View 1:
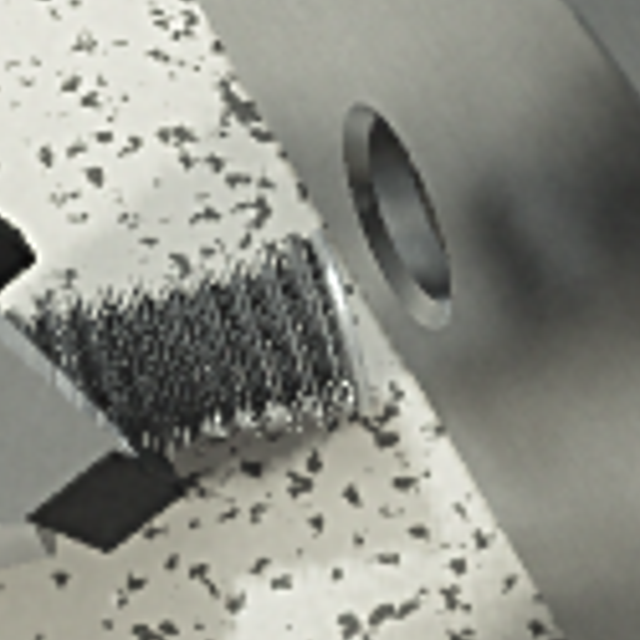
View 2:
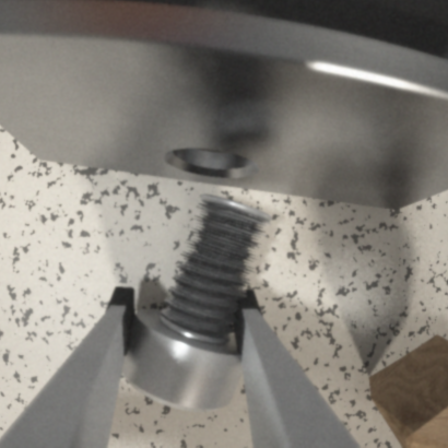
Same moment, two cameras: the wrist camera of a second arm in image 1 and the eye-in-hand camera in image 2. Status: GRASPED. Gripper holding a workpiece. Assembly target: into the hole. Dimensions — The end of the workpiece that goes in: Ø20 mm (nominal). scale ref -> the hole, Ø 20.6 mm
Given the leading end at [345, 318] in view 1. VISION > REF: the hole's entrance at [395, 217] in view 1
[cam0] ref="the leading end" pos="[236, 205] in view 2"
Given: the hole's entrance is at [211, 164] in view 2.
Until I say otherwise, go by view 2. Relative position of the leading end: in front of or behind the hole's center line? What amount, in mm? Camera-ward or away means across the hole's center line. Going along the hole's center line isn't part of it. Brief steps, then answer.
View 2: leading end at [236, 205], hole at [211, 164]
View 1: leading end at [345, 318], hole at [395, 217]
Let g be the gap along the axis, d the offset away from view 2's camera, and s the offset to the right in view 2
s ≈ 7.8 mm
In view 2 it looks 9.5 mm out along the axis: 0.96 g + 0.28 d - 0.01 s = 9.5
In view 1 it looks 7.8 mm across the axis (down is positive): 0.57 d + 0.82 s = 7.8
Solving: g = 9.3 mm, d = 2.5 mm
Answer: behind, 2.5 mm
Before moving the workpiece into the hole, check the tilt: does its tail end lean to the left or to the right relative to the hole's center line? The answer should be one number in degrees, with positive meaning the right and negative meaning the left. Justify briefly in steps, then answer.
Leading end at [236, 205]
50 mm back along its center line: [174, 384]
If it were straight, that would be at [209, 399]
The difference has a component of 37.2 px to the left
At about 3.91 px/mm, that's 37.2 / 3.91 = 9.5 mm
Its tail end leans asin(9.5 / 50) = 11° that way, so its leading end points to the right
Answer: -11
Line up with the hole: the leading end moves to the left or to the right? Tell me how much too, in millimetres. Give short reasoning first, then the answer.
Leading end at [236, 205], hole at [211, 164]
Gap along the axis ≈ 9.3 mm
Pushed straight in, it lands at [240, 170]
Its miss has a component of 30.2 px to the right
Scale that way ≈ 3.87 px/mm
Offset = 30.2 / 3.87 = 7.8 mm
Answer: left, 7.8 mm
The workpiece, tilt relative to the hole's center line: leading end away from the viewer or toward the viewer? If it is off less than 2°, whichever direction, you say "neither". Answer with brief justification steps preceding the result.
If it were straight, the workpiece would be seen about 79° from end-on
It's seen about 85° from end-on
Its tail end leans 85 - 79 = 6° away from the viewer, so its leading end points toward the viewer
Answer: toward
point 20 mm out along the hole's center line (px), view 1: [214, 284]
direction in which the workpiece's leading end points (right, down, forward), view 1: [0.96, -0.26, 0.07]
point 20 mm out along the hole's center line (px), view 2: [200, 242]
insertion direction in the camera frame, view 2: [0.14, -0.96, 0.24]
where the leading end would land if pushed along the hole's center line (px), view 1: [429, 286]
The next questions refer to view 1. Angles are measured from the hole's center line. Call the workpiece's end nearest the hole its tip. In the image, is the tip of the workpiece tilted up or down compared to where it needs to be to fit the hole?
down
